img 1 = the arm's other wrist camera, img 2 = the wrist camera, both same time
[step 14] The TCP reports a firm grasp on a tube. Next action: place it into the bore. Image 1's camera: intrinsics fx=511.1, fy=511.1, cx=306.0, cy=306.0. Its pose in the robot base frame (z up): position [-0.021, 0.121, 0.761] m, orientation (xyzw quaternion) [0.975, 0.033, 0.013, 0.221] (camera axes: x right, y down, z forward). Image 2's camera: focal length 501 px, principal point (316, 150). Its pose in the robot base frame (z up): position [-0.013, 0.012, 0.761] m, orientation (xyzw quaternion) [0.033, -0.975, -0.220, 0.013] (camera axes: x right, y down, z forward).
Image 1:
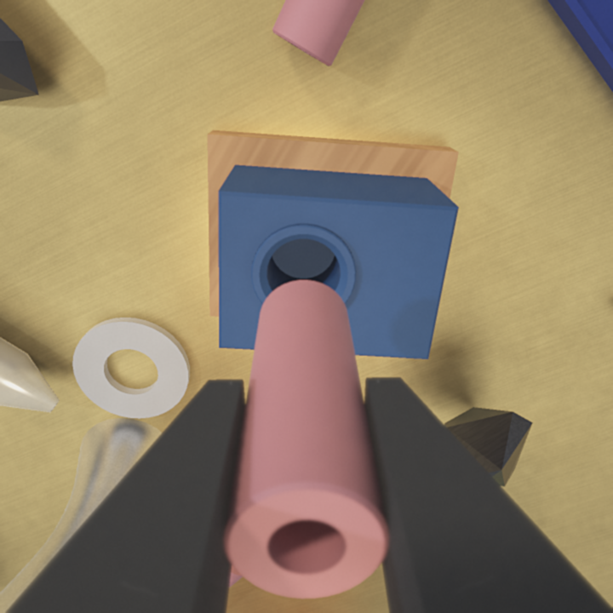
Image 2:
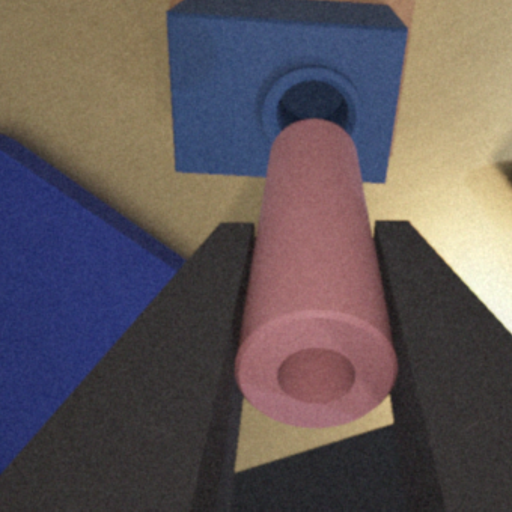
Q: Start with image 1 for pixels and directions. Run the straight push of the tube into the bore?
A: Yes. It's lined up and straight, so slide it straight in.
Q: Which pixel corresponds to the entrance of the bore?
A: (303, 276)
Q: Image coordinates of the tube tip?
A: (303, 320)
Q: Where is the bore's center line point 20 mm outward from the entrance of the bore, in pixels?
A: (304, 307)
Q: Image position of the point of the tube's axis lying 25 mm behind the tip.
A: (304, 380)
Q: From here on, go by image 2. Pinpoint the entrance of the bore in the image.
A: (312, 117)
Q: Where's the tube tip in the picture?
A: (313, 159)
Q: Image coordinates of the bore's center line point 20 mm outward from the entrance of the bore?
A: (312, 146)
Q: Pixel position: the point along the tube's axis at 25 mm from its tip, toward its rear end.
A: (314, 216)
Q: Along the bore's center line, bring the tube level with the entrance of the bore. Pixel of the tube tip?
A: (312, 117)
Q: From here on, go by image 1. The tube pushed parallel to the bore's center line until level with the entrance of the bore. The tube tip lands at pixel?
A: (303, 276)
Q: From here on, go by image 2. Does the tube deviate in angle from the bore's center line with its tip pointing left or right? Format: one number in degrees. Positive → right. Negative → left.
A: 0
